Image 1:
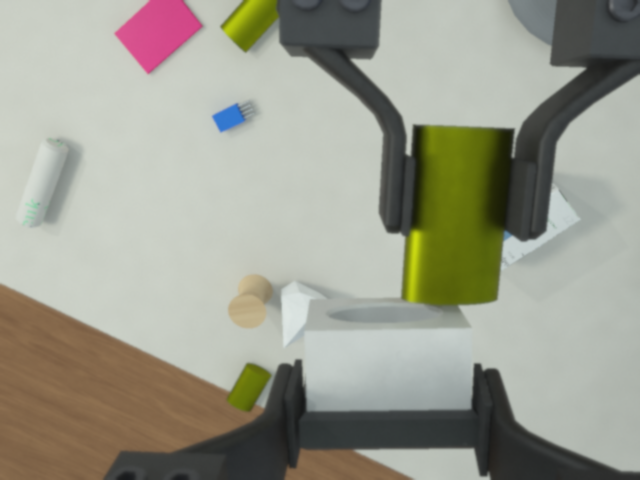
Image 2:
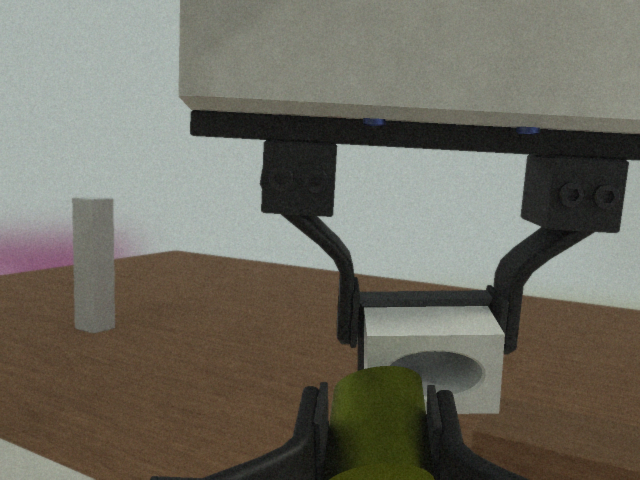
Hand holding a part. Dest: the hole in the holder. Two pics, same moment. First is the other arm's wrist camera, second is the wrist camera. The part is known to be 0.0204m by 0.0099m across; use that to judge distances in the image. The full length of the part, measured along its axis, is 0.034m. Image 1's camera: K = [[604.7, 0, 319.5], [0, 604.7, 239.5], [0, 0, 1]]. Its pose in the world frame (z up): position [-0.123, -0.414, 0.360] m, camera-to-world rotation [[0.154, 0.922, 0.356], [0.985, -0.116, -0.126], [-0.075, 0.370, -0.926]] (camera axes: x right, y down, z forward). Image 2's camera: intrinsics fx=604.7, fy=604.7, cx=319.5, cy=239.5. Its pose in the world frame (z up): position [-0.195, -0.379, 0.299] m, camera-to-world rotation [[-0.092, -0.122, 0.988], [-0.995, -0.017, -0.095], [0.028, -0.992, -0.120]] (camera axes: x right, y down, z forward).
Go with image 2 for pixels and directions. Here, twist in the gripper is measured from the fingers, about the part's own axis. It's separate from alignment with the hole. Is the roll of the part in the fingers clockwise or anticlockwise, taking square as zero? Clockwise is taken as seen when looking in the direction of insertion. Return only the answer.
anticlockwise
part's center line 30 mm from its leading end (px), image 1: [462, 147]
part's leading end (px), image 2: [377, 386]
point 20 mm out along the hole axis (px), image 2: [450, 427]
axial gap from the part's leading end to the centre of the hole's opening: 2.3 mm
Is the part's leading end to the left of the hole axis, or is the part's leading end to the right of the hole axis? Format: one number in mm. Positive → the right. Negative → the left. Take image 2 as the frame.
-13.3
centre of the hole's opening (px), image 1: [384, 312]
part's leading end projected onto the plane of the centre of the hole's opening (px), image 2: [376, 380]
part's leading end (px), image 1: [449, 298]
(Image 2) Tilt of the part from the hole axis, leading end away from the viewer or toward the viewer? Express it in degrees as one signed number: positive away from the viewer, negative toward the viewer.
1
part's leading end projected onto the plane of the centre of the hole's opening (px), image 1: [449, 309]
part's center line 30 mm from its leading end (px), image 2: [376, 473]
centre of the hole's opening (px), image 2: [434, 375]
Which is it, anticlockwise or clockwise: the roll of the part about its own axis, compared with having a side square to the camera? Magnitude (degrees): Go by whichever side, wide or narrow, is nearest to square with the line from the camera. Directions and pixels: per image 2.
anticlockwise, 12°
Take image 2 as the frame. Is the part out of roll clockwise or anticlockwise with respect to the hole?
anticlockwise
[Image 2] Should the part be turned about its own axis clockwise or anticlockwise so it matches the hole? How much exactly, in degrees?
clockwise, 12°
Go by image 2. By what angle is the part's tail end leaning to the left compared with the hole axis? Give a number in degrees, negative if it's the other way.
4
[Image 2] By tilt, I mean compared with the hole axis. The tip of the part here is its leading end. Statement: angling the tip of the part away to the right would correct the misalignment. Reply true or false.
false
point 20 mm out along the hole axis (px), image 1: [382, 213]
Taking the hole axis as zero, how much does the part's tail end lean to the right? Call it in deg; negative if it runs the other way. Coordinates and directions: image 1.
4
